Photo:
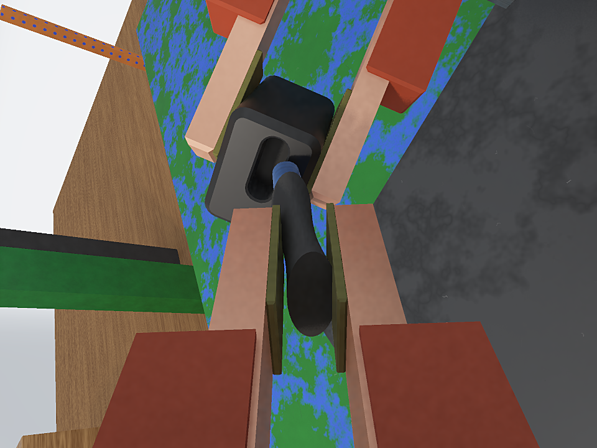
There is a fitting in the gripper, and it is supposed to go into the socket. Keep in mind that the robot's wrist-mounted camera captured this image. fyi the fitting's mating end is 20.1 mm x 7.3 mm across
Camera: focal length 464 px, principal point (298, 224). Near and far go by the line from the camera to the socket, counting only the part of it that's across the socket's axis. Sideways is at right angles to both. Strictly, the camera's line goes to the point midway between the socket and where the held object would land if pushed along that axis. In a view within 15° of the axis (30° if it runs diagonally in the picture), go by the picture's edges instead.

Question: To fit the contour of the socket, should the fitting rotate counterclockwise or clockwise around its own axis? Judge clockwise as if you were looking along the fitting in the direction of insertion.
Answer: Clockwise
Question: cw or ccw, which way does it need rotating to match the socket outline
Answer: cw
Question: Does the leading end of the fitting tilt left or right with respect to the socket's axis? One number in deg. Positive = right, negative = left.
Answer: -18
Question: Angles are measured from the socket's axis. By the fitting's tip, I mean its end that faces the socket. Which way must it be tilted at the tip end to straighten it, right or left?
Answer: right
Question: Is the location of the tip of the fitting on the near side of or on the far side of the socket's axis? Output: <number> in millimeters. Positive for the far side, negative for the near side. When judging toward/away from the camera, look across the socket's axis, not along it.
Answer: 2
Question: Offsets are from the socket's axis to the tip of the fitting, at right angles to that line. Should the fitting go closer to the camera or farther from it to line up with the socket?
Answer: Closer
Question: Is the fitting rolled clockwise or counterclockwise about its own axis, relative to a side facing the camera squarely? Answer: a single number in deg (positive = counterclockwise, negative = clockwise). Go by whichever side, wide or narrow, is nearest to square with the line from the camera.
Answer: -9
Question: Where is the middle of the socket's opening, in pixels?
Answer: (266, 170)
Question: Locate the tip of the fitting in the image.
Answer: (286, 191)
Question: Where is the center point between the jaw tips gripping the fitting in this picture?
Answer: (304, 237)
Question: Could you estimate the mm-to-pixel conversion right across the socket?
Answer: 3.5
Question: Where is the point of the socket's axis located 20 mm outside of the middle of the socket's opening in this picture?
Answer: (248, 203)
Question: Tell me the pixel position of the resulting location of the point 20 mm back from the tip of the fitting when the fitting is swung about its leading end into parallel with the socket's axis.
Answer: (271, 227)
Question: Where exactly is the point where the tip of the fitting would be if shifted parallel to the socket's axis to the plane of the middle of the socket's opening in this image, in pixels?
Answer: (287, 188)
